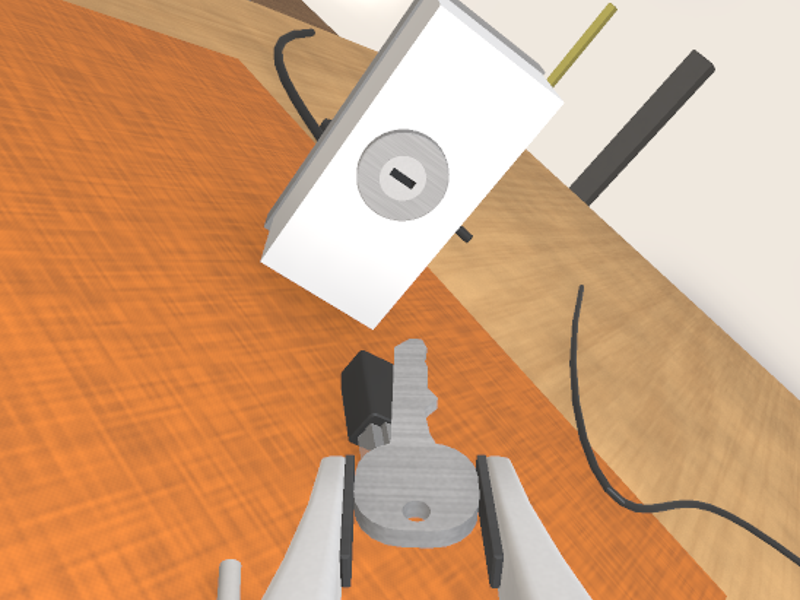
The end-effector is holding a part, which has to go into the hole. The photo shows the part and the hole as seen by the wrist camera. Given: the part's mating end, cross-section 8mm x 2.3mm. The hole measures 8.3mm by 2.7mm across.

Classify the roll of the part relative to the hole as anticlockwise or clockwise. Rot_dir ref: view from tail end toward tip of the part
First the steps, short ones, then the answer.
Across its tip, its midline runs from (409, 343) to (421, 344)
Matched to the hole, that would run from (410, 340) to (420, 347)
So it's rolled about 36° anticlockwise
Answer: Anticlockwise

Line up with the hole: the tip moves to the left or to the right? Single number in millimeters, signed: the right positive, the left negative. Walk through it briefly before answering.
Tip at (415, 344), hole at (402, 178)
Gap along the axis ≈ 89.9 mm
Pushed straight in, it lands at (403, 178)
Its miss has a component of 0.3 px to the right
Scale that way ≈ 3.36 px/mm
Offset = 0.3 / 3.36 = 0.1 mm
Answer: -0.1

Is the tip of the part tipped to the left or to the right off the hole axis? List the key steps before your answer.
Tip at (415, 344)
30 mm back along its center line: (415, 446)
If it were straight, that would be at (423, 447)
The difference has a component of 7.1 px to the left
At about 6.26 px/mm, that's 7.1 / 6.26 = 1.1 mm
Its tail end leans asin(1.1 / 30) = 2° that way, so its tip points to the right
Answer: Right

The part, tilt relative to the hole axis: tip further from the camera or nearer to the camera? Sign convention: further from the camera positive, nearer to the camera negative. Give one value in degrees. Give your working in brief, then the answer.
If it were straight, the part would be seen about 33° from end-on
It's seen about 33° from end-on
Its tail end leans 33 - 33 = 0°
Answer: 0

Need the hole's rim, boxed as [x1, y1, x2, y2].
[388, 167, 416, 189]

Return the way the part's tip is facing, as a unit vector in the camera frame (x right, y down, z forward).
[0.05, -0.52, 0.85]
